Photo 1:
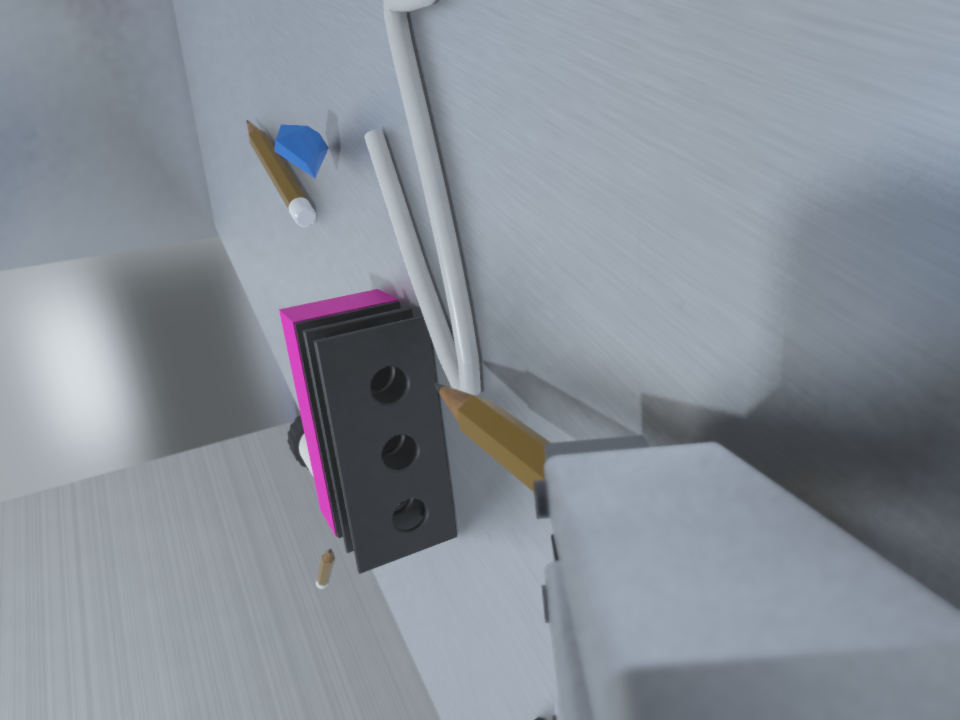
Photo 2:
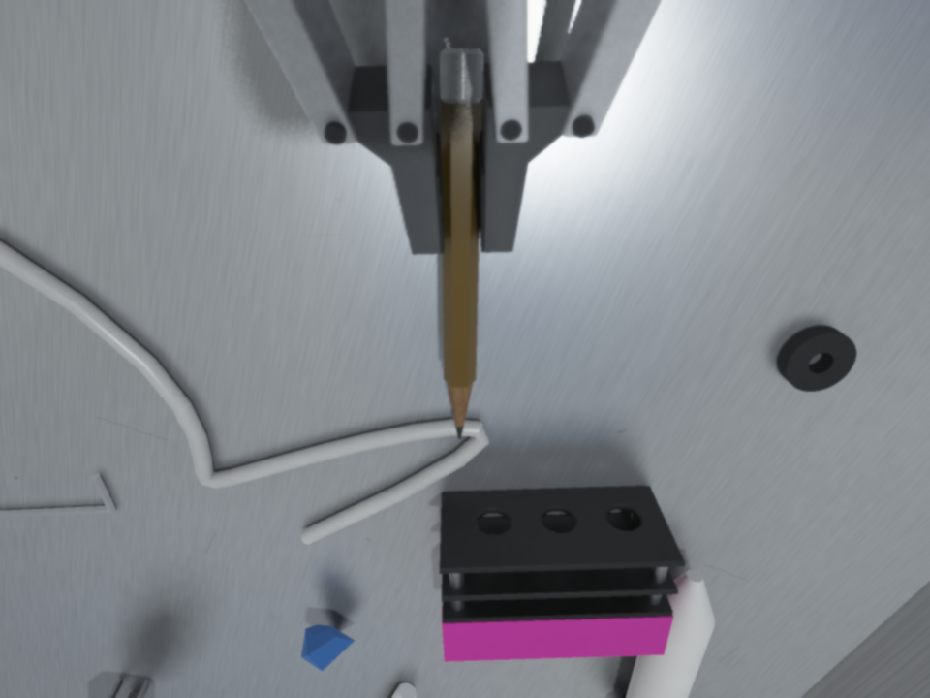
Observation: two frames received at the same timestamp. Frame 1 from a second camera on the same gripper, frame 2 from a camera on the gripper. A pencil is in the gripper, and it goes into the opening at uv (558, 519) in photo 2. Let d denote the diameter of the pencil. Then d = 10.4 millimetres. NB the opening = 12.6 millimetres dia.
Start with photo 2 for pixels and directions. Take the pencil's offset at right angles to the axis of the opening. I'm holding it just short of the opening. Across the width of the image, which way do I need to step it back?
To the right.
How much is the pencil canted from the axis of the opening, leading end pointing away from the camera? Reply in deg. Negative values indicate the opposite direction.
0
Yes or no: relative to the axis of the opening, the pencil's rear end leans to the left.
No
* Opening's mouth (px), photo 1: [400, 453]
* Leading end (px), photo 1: [436, 384]
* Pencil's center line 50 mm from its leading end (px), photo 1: [532, 459]
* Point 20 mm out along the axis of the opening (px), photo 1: [423, 476]
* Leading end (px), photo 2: [459, 438]
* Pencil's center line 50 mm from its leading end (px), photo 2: [460, 302]
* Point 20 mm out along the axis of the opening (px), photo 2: [562, 477]
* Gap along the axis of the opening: 3.80 cm
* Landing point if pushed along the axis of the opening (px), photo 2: [462, 519]
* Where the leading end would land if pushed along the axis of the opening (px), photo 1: [388, 350]
